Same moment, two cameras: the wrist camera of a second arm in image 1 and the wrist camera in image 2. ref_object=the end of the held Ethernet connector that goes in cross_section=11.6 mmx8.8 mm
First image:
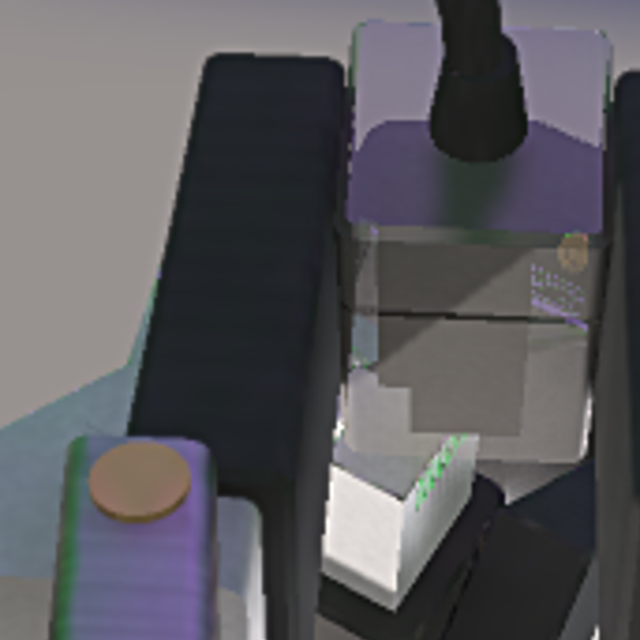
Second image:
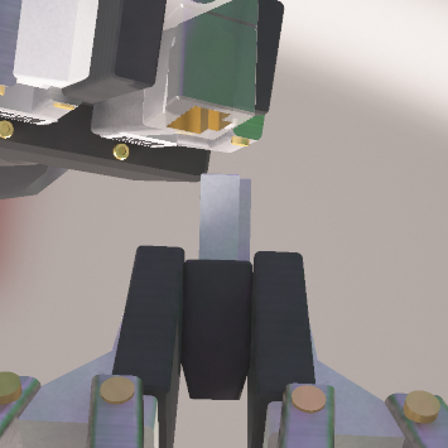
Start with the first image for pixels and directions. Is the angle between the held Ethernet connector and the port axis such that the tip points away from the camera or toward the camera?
Away
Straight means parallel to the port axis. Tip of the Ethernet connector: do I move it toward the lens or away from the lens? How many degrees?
Toward the lens, 4°
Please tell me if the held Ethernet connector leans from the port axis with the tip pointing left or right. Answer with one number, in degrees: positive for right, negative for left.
3
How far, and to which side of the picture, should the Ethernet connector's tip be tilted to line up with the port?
3° to the left
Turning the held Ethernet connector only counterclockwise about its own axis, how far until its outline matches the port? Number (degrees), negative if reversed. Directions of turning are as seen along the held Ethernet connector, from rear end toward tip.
-27
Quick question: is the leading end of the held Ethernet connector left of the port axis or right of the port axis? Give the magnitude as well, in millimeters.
Left, 4.2 mm
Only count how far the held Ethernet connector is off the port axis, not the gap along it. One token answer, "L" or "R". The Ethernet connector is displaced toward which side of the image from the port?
L
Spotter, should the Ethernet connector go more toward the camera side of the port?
Yes
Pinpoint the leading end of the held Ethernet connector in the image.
(404, 419)
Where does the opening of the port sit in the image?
(468, 354)
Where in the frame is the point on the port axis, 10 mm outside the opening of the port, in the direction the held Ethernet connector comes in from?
(465, 434)
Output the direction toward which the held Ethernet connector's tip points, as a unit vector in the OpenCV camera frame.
[0.04, -0.66, -0.75]
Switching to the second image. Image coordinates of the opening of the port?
(197, 120)
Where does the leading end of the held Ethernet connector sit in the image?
(219, 180)
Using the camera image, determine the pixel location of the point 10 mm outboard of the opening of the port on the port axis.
(195, 174)
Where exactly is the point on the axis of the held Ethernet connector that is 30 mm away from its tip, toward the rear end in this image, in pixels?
(215, 349)
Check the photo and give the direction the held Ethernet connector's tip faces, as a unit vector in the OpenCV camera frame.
[0.02, -1.00, 0.06]
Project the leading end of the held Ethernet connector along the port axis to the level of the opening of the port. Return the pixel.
(221, 123)
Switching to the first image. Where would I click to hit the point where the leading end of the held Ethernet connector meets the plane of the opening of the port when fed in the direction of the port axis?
(404, 334)
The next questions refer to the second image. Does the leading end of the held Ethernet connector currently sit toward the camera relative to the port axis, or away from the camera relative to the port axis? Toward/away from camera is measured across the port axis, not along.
Away
